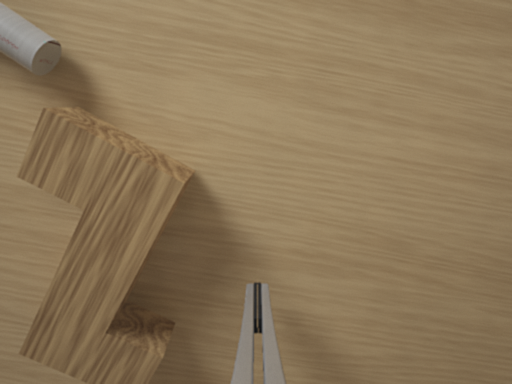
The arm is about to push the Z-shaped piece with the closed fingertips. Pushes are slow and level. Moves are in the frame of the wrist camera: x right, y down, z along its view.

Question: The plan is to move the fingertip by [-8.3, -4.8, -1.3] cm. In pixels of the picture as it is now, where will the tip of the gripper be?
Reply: [61, 183]

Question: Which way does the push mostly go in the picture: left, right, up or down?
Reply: left

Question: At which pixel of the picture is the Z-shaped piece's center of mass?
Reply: [108, 260]

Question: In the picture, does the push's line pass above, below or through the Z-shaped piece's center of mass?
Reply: Above it

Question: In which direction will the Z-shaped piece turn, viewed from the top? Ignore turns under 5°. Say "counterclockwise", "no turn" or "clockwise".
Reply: counterclockwise

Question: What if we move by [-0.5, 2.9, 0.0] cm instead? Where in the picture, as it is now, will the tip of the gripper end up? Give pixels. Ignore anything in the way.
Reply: [246, 351]
